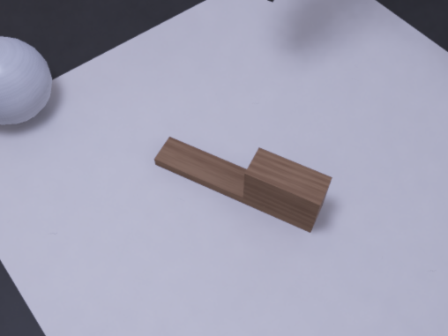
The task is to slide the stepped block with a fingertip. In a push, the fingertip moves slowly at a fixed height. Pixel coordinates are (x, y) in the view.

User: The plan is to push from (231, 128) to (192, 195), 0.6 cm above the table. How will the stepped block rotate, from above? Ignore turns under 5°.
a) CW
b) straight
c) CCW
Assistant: c
